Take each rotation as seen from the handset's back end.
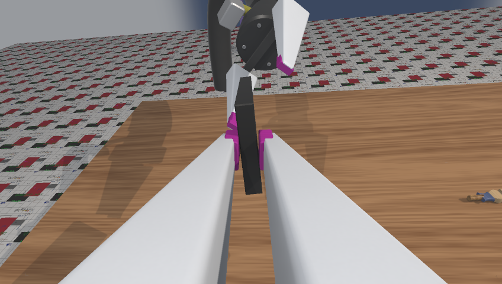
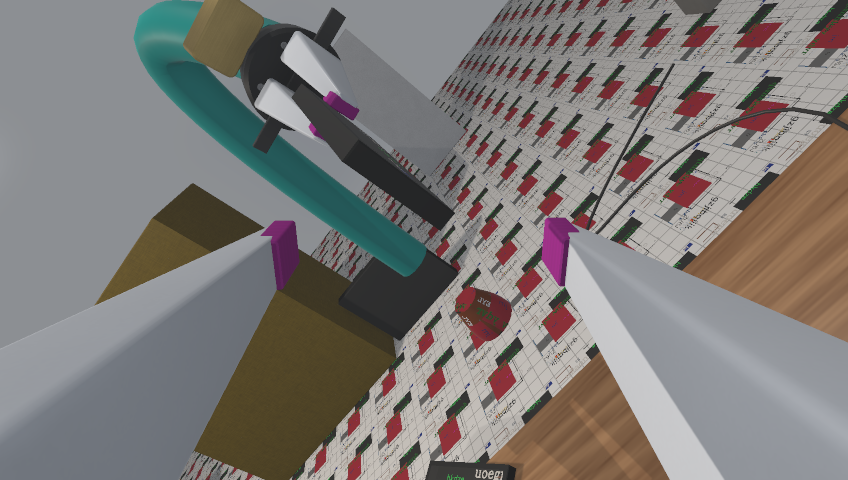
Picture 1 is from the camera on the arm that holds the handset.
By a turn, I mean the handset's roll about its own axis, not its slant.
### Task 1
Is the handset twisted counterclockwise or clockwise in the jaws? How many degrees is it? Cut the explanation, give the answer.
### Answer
5° counterclockwise
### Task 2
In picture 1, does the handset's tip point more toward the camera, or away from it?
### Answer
away
